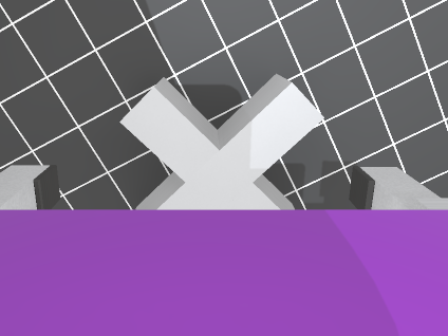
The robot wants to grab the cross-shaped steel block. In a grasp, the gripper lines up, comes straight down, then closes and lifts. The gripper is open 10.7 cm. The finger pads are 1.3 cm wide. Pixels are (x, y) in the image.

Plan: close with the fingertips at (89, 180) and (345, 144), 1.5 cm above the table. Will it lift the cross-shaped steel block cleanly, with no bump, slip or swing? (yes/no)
yes
